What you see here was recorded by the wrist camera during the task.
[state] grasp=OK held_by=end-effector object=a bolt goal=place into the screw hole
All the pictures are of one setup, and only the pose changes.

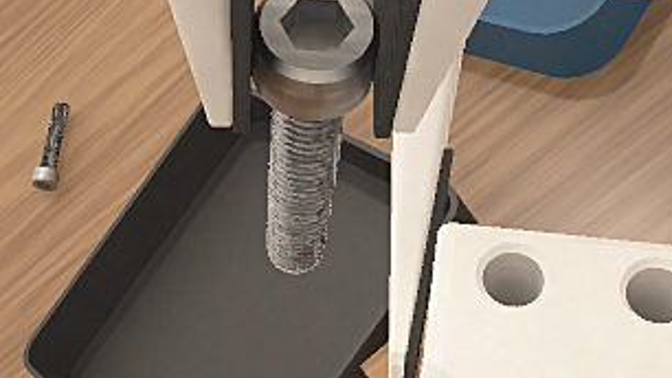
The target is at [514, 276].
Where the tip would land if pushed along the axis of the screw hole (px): [297, 268]
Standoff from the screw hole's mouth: 5.7 mm

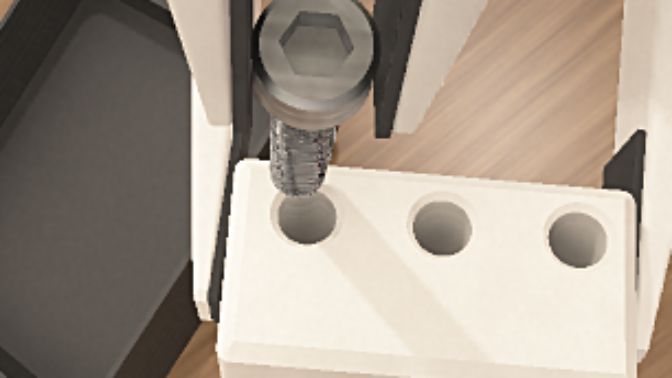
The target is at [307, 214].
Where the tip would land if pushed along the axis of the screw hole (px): [296, 183]
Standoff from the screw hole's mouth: 4.2 mm

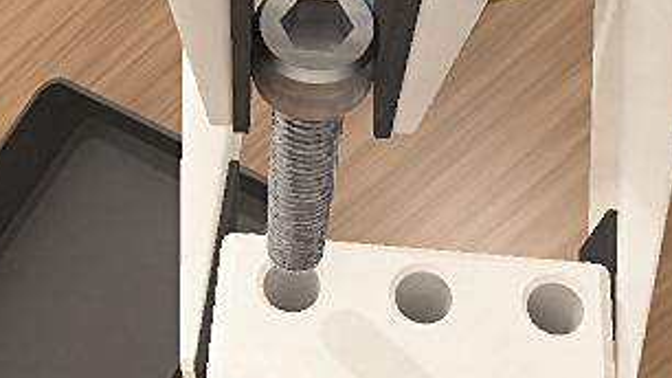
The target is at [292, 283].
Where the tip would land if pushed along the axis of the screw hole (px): [292, 283]
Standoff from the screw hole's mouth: 10.5 mm

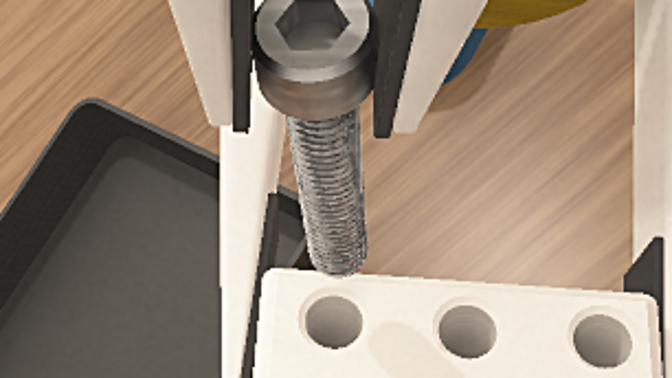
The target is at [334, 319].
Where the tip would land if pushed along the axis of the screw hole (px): [334, 290]
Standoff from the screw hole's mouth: 11.7 mm

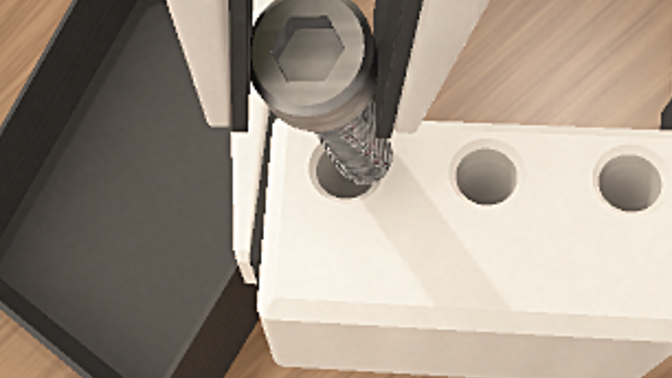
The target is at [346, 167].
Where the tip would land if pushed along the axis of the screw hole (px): [364, 160]
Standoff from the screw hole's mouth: 1.0 mm

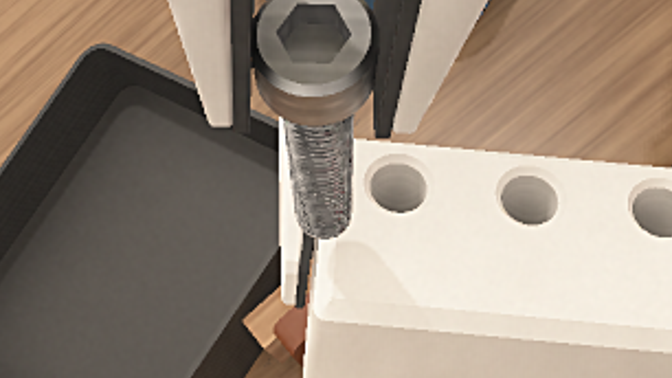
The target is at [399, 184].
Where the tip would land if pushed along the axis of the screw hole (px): [320, 233]
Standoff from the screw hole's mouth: 5.7 mm
